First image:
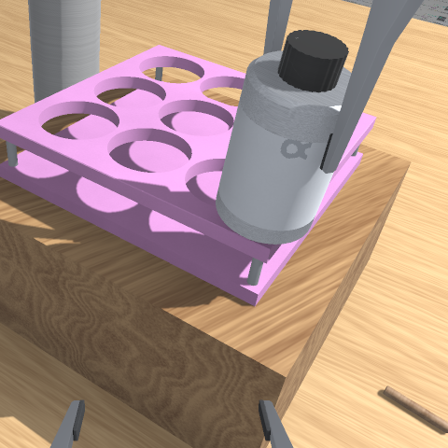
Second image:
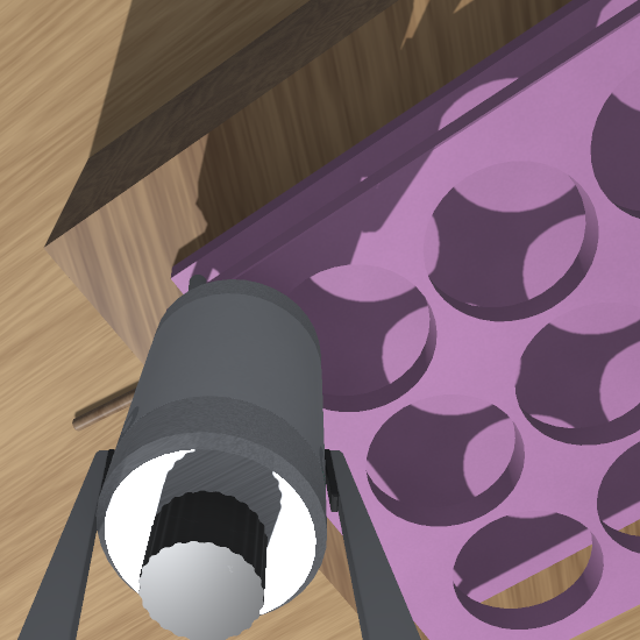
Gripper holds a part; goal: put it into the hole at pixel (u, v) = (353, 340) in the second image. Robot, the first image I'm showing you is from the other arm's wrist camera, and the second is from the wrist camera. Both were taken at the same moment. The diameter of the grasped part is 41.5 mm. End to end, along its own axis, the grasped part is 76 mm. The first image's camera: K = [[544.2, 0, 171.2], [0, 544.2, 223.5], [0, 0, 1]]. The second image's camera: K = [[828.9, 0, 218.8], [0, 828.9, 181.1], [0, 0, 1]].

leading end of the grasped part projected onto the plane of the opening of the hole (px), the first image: x=260, y=220

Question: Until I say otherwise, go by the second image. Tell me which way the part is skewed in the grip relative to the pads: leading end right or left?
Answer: right
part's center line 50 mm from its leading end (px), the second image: x=217, y=484
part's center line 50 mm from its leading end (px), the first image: x=295, y=112
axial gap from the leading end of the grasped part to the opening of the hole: 4.7 mm
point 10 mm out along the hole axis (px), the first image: x=233, y=164
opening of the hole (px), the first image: x=229, y=182
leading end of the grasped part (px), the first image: x=262, y=212
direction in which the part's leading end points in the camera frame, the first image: [-0.12, 0.71, 0.69]
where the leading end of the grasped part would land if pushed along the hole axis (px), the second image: x=236, y=341
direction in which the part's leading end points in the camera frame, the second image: [0.10, -0.32, 0.94]

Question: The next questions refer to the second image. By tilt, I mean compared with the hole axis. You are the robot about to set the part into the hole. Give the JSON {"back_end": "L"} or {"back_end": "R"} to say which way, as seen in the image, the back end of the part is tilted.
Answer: {"back_end": "L"}

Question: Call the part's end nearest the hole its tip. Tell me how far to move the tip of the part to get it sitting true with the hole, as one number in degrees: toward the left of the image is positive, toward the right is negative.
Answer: 5°
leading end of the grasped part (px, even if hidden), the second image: x=237, y=351

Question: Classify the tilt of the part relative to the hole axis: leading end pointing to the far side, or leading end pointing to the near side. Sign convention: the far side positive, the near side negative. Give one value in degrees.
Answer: 1
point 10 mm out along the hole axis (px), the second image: x=359, y=361
